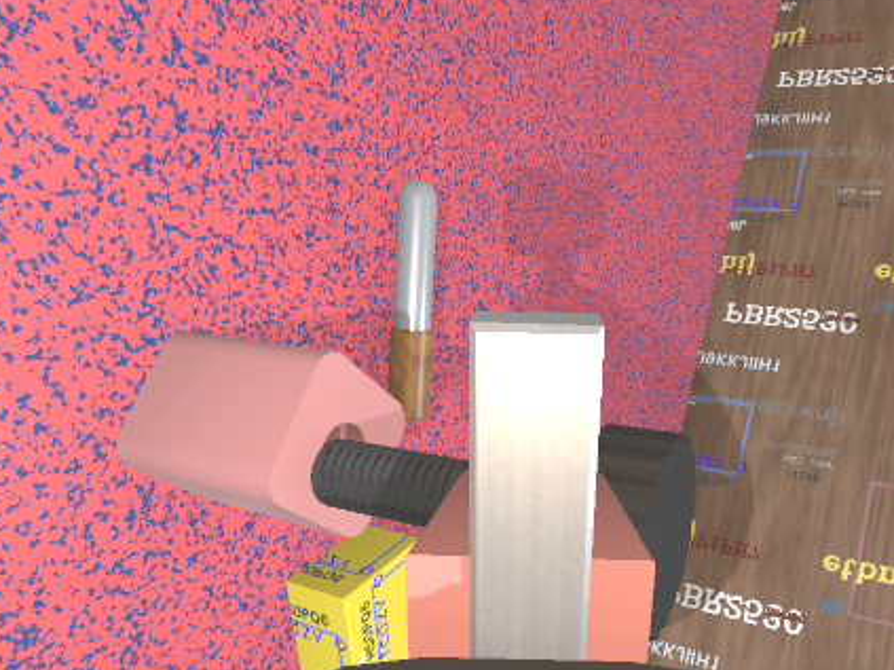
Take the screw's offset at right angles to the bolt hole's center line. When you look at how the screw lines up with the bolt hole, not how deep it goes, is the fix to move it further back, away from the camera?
Yes
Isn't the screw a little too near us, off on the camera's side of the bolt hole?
Yes
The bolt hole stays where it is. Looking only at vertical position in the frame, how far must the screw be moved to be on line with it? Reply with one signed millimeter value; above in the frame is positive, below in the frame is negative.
+4.0 mm
